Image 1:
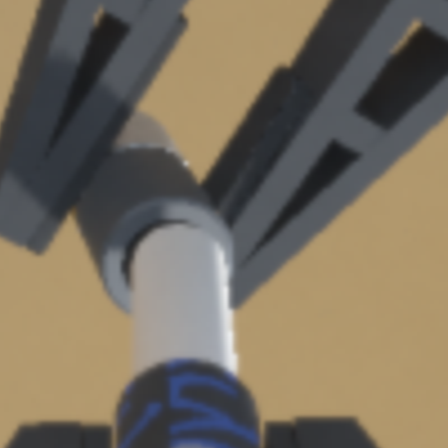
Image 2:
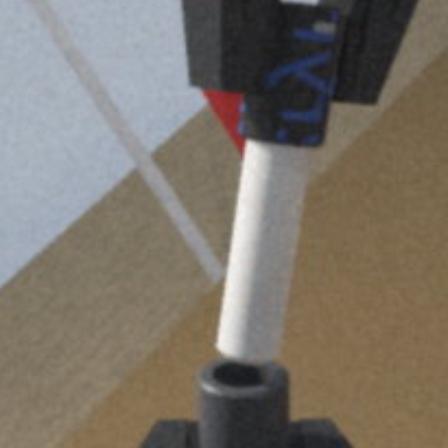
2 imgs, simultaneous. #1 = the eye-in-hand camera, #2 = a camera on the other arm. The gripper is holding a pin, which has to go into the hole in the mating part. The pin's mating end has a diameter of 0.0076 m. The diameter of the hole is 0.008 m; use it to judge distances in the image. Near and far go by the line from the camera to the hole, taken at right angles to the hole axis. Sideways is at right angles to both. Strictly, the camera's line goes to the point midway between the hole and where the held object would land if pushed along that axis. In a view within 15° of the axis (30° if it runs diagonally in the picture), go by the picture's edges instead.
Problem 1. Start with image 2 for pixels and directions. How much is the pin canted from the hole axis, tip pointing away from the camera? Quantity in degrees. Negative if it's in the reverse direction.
-7

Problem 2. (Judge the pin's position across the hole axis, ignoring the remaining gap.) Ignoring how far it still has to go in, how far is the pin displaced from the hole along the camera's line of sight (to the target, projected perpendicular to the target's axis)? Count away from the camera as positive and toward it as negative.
-1 mm

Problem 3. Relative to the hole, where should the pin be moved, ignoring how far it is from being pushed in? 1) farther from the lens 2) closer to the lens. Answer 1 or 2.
1

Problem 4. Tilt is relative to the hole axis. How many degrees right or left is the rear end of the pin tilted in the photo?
9° right.

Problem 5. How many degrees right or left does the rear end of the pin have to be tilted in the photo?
9° left.

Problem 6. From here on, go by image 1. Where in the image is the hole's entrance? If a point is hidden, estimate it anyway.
[168, 262]

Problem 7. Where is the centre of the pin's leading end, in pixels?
[178, 262]

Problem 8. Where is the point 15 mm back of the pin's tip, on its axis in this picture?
[182, 344]

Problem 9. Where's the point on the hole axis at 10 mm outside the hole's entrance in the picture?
[194, 312]

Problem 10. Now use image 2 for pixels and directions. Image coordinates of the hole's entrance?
[243, 373]

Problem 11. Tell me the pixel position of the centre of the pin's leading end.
[246, 357]

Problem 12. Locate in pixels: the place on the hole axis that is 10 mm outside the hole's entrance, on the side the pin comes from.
[242, 299]

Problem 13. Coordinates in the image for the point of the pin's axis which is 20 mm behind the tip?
[271, 197]

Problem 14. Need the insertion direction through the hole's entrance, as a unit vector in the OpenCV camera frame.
[0.06, 0.93, 0.37]

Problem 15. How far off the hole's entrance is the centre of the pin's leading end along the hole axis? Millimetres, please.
3 mm

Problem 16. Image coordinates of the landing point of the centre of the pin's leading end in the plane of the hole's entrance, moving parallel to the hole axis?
[247, 377]

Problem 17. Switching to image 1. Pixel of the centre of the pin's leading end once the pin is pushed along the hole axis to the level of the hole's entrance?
[171, 248]

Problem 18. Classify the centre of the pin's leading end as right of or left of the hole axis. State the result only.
right
